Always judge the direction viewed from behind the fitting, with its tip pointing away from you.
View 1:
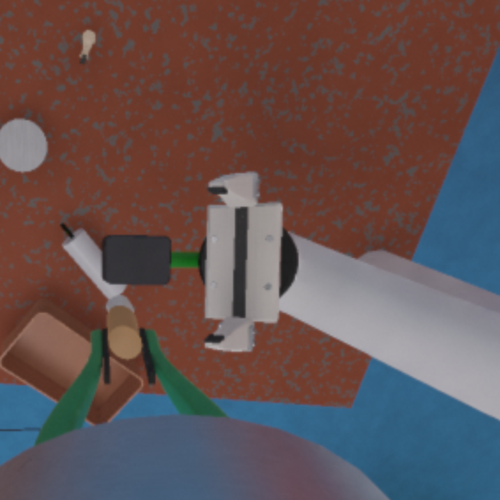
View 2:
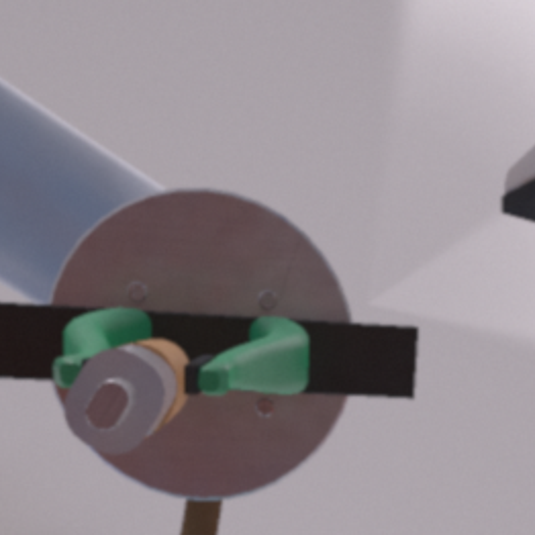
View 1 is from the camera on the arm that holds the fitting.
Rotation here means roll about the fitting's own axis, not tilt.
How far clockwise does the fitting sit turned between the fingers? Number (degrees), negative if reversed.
-31
